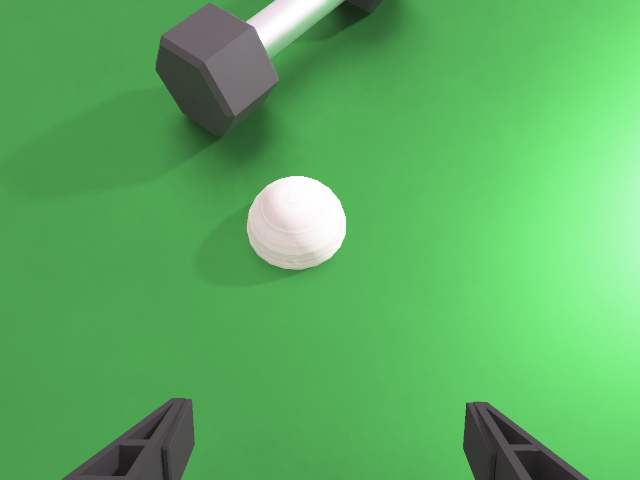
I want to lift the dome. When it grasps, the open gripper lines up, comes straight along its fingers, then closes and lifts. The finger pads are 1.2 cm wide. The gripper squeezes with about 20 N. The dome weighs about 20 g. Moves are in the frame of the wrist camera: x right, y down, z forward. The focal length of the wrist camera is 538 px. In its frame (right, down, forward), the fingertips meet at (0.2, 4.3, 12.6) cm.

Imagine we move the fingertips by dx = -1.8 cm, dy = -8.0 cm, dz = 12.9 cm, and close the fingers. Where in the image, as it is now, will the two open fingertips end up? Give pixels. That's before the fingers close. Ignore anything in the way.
(220, 161) and (353, 162)

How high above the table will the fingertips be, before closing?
3.2 cm

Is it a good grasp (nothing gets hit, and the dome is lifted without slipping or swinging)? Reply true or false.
false
